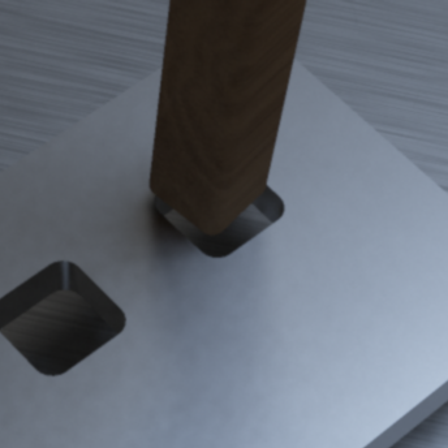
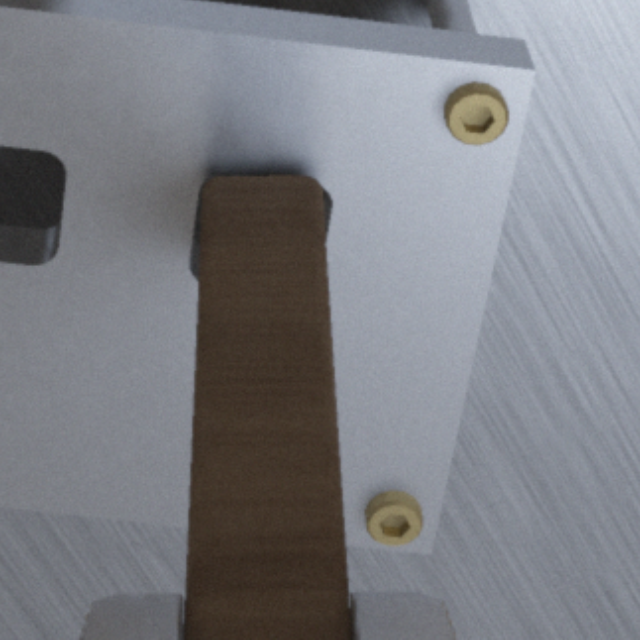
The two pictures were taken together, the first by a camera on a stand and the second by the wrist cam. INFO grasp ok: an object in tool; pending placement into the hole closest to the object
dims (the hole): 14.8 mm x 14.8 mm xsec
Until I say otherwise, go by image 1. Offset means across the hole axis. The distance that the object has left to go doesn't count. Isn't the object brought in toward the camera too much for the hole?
No
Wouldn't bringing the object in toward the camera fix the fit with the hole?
Yes
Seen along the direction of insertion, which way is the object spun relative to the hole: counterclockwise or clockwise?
It's spun counterclockwise.
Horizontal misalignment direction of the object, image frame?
left
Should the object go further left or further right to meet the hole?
right
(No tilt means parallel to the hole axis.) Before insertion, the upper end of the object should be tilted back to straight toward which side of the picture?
Left
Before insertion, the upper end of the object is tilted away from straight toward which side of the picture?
Right
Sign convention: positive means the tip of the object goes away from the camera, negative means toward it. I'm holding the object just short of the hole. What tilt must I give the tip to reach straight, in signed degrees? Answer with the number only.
-3
